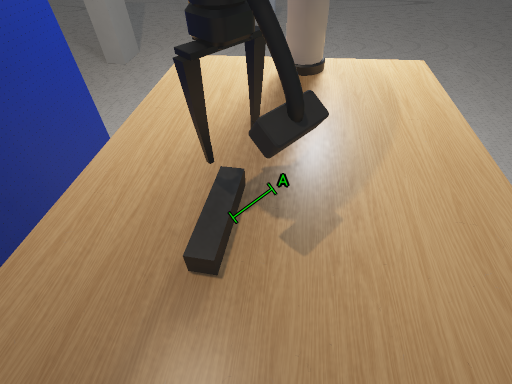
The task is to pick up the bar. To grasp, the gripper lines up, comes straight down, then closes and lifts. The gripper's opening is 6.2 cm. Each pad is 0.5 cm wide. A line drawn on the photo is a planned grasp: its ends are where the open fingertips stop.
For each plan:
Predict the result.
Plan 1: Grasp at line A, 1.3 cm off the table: A finger hits the bar on the way in.
